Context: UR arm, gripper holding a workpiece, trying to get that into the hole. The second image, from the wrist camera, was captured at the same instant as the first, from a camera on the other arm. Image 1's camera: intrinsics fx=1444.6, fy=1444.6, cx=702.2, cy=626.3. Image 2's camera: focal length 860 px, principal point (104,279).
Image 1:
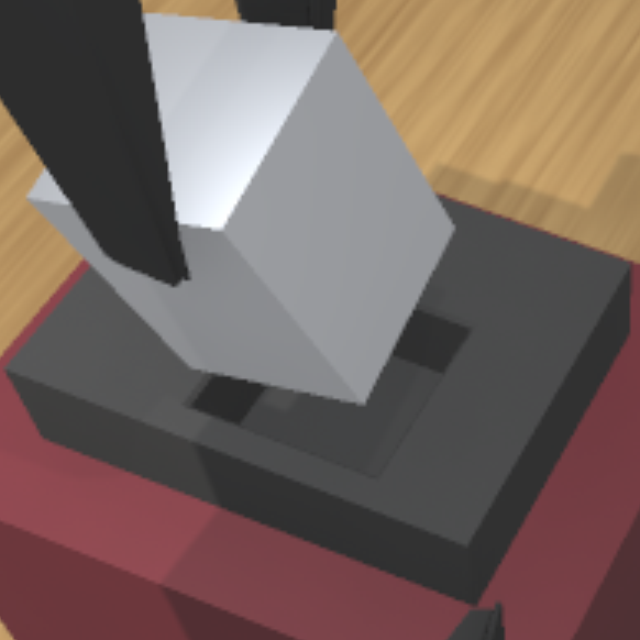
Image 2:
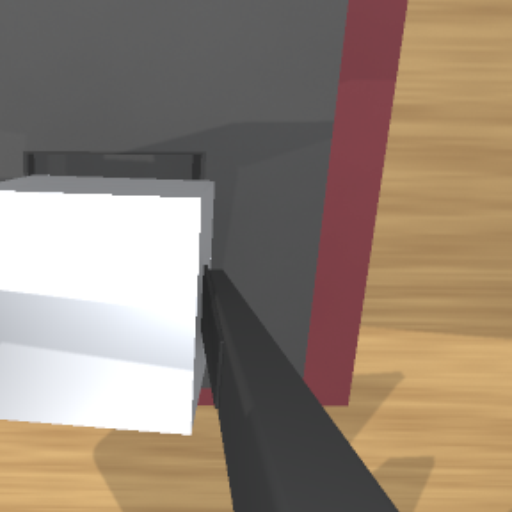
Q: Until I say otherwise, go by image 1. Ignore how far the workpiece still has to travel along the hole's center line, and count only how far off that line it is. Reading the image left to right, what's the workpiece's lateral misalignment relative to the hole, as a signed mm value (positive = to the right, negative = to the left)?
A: +1.0 mm
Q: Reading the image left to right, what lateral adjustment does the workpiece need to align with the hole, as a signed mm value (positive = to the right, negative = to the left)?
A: -1.0 mm
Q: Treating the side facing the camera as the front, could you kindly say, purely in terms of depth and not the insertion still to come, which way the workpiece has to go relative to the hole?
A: Toward the front
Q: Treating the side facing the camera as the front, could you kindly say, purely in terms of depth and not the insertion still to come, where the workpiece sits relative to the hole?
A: Behind it
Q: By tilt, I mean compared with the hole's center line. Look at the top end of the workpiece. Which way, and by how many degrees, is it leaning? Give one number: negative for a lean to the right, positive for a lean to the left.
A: +18°
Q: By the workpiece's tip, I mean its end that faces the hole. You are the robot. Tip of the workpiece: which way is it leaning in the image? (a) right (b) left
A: a
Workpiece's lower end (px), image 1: (322,298)
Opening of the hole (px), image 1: (333,363)
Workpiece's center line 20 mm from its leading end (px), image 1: (270,231)
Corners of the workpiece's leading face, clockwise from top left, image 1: (285,201), (455,228), (363,405), (190,368)
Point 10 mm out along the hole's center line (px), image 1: (325,331)
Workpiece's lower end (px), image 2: (120,268)
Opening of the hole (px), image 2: (113,236)
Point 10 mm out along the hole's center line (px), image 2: (114,252)
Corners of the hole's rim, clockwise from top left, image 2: (26,155), (201,155), (193,311), (32,310)
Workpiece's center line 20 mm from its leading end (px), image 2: (105,283)
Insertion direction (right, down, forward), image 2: [0.00, -0.43, 0.90]
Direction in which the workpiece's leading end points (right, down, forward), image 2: [0.17, -0.17, 0.97]
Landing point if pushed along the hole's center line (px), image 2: (118,237)
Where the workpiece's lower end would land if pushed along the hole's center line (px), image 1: (337,359)
